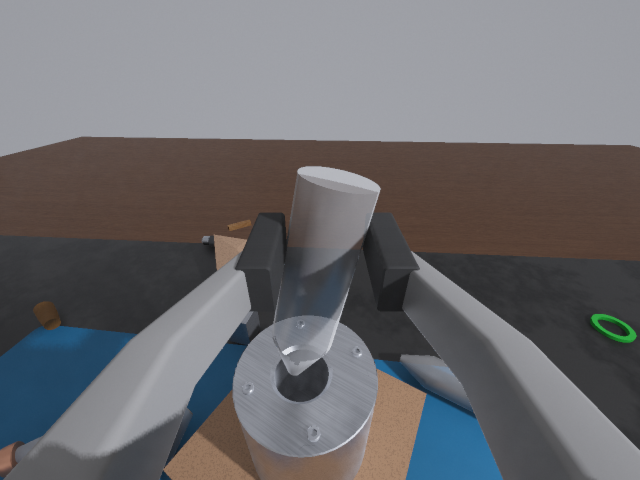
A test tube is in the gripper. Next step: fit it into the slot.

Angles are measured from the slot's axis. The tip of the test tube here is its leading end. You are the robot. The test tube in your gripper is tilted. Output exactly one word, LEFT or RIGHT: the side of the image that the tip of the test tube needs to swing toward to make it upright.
RIGHT
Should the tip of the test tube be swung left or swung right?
It should be swung right.
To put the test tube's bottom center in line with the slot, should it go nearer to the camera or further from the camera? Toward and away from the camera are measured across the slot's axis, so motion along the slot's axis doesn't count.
further
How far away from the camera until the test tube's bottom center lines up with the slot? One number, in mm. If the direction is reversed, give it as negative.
+1.6
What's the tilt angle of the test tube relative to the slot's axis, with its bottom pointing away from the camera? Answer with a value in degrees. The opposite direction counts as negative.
-2.8
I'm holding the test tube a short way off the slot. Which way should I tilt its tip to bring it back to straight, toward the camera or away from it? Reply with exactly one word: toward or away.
away
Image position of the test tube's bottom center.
(294, 369)
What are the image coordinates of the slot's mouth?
(301, 371)
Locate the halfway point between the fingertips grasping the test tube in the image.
(325, 231)
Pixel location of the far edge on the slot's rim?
(299, 347)
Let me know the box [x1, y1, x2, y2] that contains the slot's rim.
[273, 347, 328, 399]
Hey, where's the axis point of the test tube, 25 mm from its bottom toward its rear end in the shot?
(302, 335)
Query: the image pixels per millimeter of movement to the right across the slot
1.9
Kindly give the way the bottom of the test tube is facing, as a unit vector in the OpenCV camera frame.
[-0.20, 0.87, 0.46]
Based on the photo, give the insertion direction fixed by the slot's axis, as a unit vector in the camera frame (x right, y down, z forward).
[0.00, 0.85, 0.53]
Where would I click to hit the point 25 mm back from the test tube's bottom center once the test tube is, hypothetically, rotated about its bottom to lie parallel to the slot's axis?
(291, 337)
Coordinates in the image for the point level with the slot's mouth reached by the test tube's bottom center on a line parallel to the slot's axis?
(295, 375)
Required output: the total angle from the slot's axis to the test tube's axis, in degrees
12.1
